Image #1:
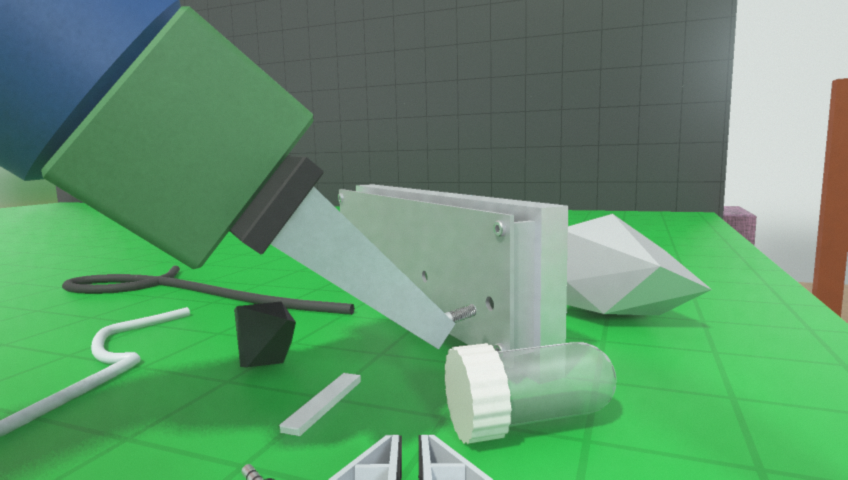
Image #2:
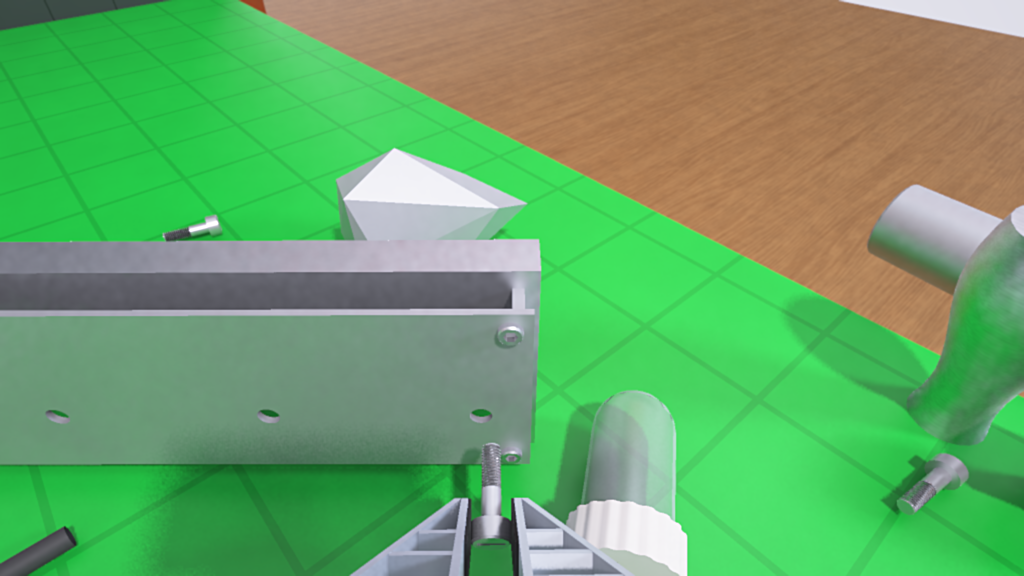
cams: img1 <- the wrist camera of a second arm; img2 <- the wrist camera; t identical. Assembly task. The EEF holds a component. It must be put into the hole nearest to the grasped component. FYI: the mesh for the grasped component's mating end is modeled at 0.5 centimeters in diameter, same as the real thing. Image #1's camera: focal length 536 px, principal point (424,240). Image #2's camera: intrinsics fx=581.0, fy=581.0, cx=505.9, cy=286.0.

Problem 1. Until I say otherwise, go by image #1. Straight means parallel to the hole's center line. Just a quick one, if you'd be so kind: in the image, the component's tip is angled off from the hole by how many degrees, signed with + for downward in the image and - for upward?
-8°
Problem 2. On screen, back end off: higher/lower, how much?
Lower, 8°
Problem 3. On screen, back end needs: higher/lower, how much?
Higher, 8°
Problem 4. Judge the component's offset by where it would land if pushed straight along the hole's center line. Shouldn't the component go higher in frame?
Yes
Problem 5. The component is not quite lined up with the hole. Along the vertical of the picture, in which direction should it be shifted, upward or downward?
Upward
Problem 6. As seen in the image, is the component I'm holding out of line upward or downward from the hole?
downward
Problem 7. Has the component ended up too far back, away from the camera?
No
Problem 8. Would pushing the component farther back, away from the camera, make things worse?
No
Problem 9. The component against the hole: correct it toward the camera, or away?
away
